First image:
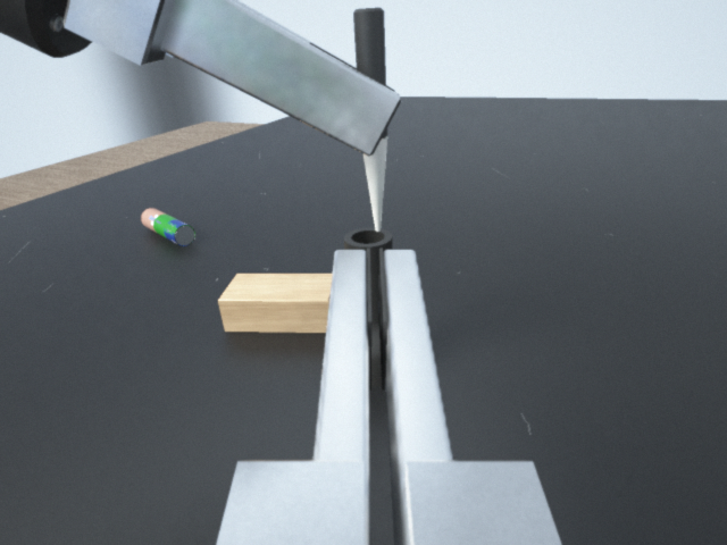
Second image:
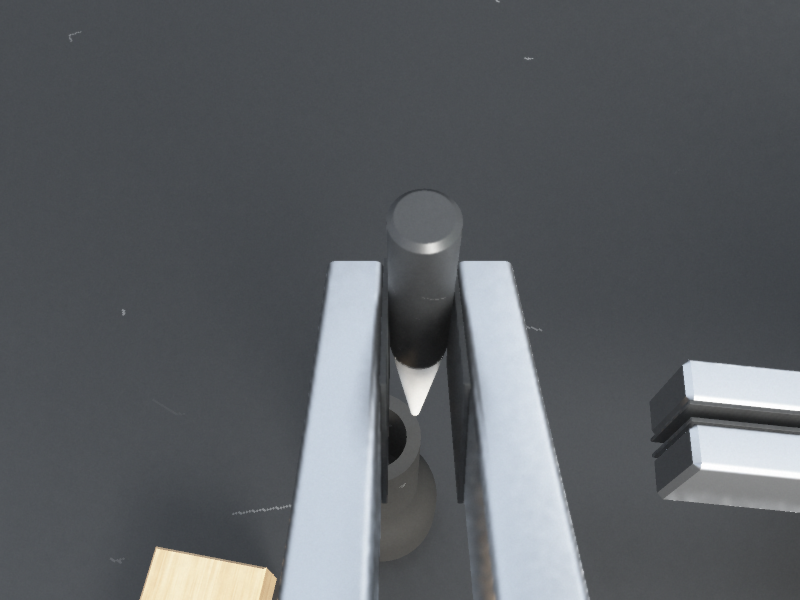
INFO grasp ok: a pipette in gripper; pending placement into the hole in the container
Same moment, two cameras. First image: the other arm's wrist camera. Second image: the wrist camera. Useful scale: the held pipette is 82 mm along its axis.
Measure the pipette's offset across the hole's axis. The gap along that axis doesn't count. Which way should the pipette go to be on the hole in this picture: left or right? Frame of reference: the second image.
left

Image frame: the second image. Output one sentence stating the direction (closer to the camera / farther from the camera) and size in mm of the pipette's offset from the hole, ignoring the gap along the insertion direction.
The pipette is 3.7 mm farther from the camera.
